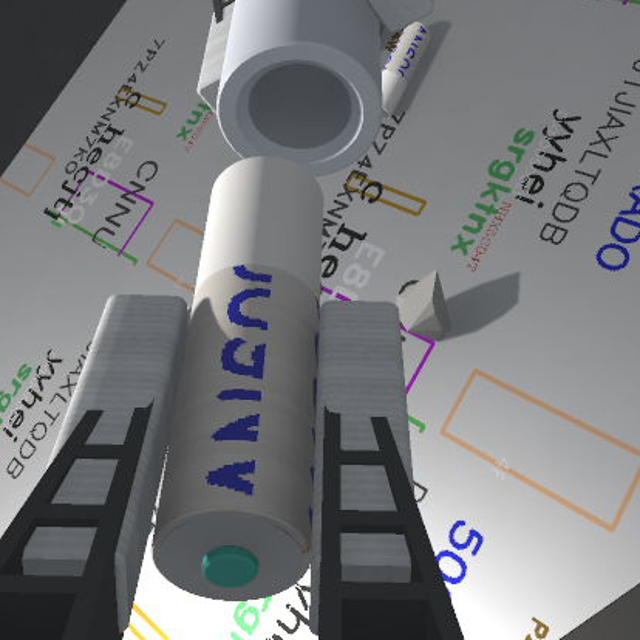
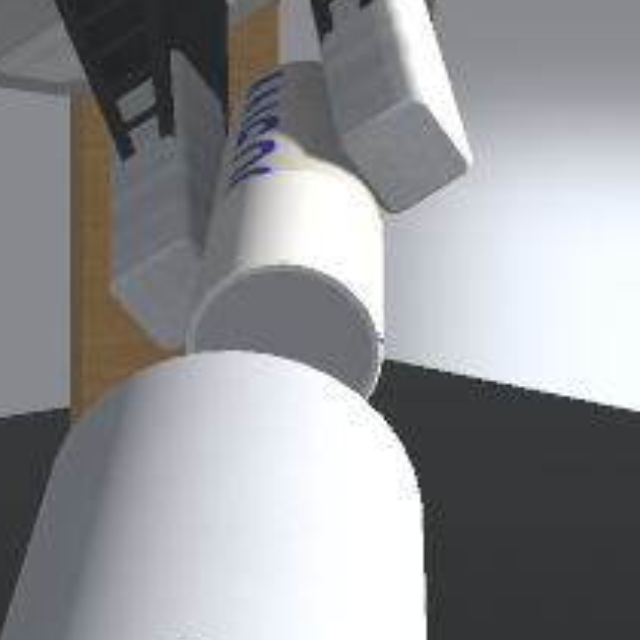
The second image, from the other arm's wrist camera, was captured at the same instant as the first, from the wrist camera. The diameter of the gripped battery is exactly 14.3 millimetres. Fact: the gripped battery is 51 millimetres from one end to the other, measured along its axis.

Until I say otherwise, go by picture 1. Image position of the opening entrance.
(299, 114)
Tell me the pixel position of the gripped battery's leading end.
(267, 198)
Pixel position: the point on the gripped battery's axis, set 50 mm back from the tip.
(231, 560)
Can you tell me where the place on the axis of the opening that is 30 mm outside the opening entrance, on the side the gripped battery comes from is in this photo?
(289, 257)
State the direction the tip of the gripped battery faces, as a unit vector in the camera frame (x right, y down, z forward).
[-0.01, -0.57, 0.82]
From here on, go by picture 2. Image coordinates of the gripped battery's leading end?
(283, 354)
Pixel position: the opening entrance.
(234, 518)
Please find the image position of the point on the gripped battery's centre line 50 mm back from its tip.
(306, 132)
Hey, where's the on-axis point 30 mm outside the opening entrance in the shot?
(259, 328)
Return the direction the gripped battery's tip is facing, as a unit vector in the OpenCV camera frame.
[0.01, 0.39, -0.92]
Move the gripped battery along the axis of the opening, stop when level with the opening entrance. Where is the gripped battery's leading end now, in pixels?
(270, 485)
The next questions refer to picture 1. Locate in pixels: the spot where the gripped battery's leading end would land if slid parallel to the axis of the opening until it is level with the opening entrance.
(276, 109)
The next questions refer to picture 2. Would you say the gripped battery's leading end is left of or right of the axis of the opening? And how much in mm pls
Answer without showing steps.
Right, 2.0 mm
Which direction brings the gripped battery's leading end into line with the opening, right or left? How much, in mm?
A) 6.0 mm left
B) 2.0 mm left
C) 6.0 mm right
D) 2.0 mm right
B
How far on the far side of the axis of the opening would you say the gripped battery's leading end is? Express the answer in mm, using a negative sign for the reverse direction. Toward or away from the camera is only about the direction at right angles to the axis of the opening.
-2.7
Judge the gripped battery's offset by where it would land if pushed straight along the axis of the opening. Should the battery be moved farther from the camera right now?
Yes
